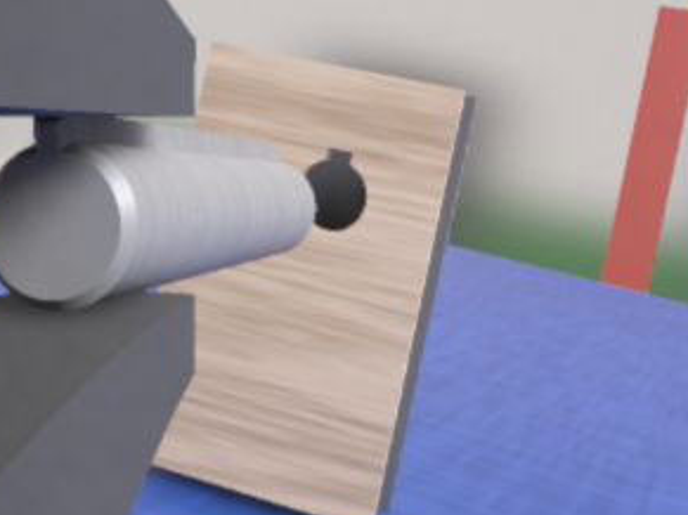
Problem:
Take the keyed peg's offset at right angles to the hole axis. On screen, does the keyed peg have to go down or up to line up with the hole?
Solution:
Up
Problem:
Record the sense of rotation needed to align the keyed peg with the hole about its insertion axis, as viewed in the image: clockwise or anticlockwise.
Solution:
clockwise
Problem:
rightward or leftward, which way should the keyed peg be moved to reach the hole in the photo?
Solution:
leftward
